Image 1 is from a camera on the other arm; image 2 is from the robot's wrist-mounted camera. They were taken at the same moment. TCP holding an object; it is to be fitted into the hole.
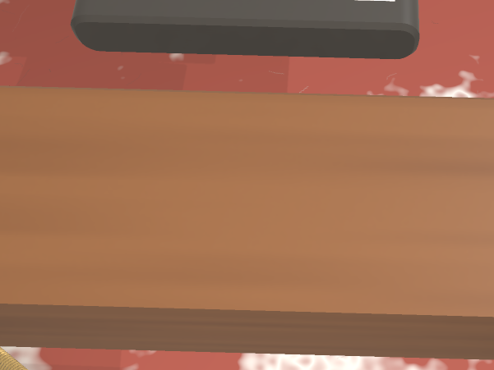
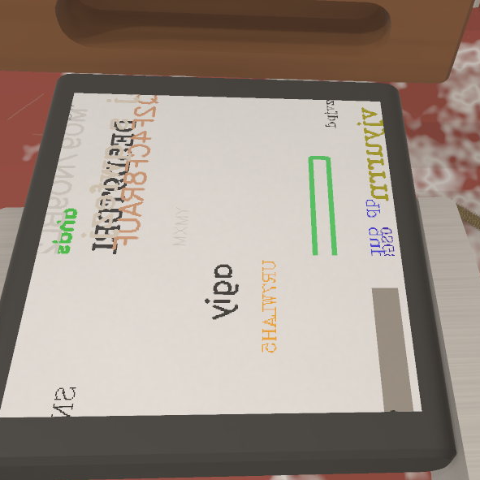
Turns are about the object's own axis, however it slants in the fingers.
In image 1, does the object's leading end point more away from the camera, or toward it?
toward

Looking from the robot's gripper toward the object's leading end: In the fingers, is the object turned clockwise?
yes
